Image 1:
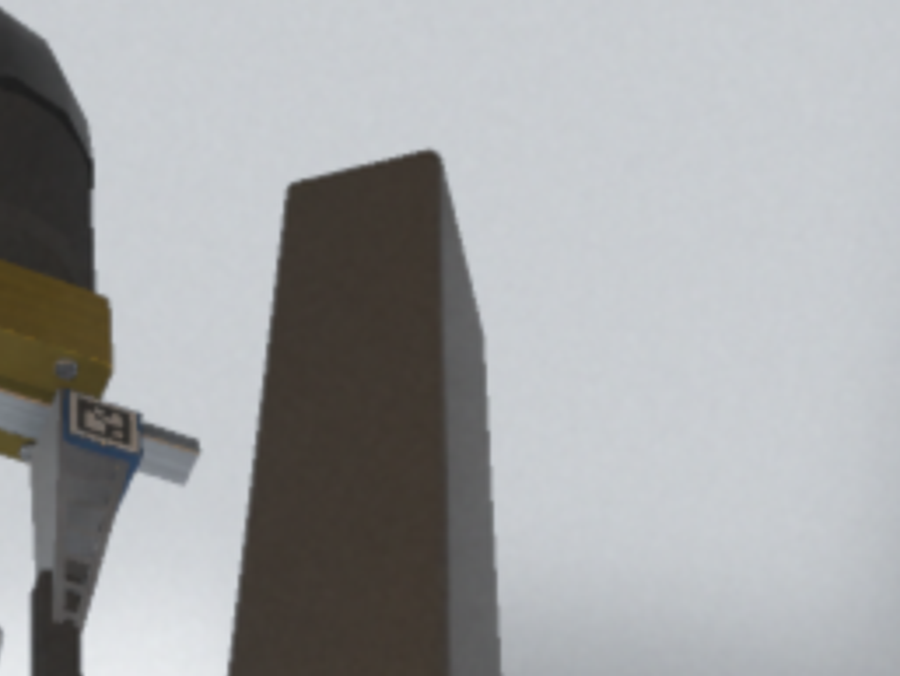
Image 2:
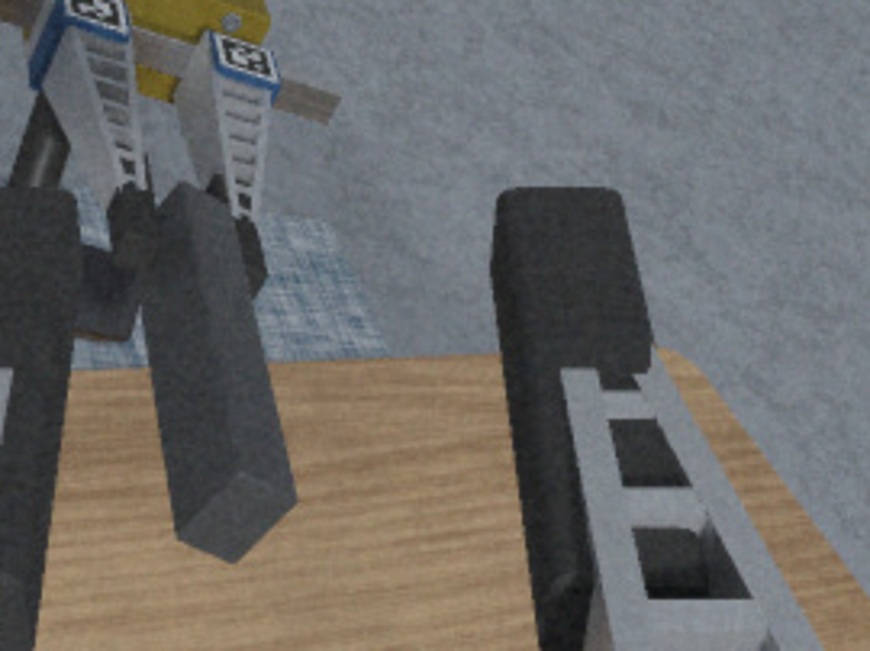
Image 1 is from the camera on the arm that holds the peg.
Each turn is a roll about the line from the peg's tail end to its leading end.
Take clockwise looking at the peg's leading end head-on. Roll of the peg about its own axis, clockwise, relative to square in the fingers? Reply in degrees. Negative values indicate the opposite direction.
14

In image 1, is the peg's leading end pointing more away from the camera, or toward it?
Away
